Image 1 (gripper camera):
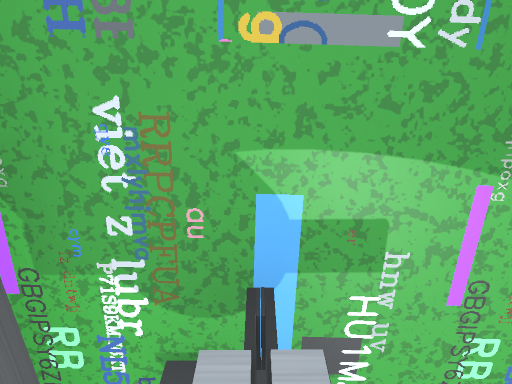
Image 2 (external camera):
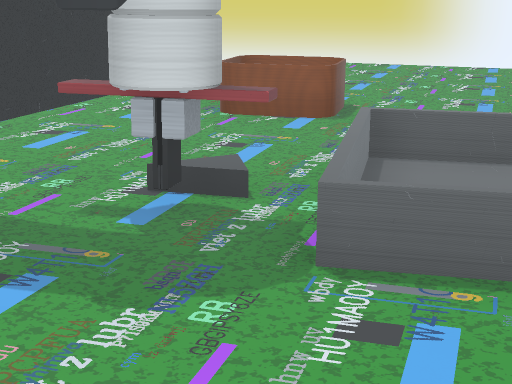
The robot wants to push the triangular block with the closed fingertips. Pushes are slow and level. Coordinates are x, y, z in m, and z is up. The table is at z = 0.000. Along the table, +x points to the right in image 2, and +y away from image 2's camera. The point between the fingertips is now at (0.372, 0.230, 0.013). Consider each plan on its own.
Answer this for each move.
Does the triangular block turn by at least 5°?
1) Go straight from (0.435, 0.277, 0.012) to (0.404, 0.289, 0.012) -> Yes
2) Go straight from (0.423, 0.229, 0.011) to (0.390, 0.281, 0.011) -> Yes
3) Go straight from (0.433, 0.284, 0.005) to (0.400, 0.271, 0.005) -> Yes
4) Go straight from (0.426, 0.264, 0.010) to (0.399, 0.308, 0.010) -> Yes
